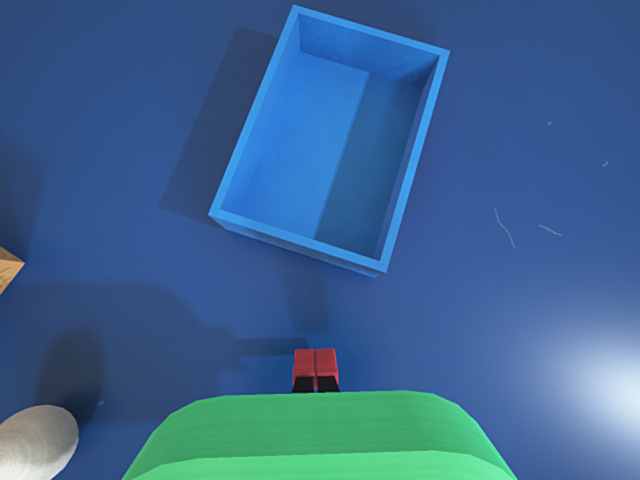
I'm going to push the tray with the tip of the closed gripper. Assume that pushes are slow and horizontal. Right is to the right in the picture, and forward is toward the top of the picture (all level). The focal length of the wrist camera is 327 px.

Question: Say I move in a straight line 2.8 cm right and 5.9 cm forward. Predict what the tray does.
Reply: It slides, and turns counterclockwise by about 15° (seen from above).

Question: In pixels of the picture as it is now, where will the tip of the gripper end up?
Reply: [371, 233]

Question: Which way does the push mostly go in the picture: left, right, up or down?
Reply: up

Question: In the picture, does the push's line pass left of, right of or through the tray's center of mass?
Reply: Right of it

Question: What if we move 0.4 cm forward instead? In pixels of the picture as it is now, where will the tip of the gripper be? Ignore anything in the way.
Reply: [315, 347]

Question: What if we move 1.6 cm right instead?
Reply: [349, 356]
